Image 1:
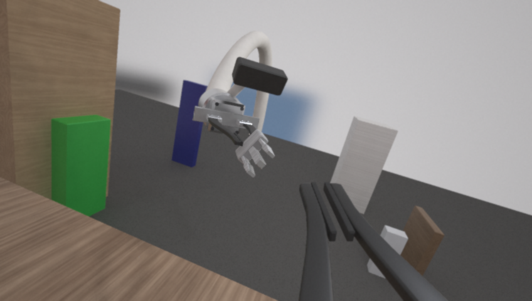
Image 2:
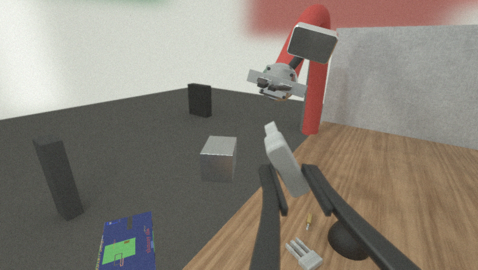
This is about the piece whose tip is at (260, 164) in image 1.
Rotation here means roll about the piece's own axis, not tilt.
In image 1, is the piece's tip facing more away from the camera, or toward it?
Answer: toward
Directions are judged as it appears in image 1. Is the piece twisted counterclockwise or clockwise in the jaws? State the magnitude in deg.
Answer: 32 degrees clockwise
